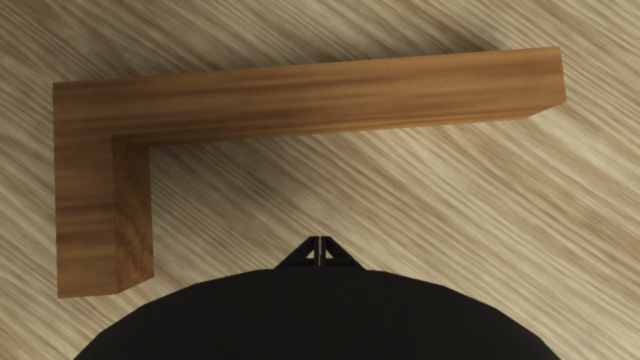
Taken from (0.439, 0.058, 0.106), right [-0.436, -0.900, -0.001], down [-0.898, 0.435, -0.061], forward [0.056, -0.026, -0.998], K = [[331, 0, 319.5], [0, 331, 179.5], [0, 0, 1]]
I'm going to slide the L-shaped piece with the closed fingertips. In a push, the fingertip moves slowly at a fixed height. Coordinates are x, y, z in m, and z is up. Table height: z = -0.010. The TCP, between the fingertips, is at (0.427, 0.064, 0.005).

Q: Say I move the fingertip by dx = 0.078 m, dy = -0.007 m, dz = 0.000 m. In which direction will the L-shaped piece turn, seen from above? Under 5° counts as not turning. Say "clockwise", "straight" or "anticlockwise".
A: anticlockwise

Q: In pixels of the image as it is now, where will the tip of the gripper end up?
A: (232, 8)

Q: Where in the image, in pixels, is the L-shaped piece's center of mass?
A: (263, 128)
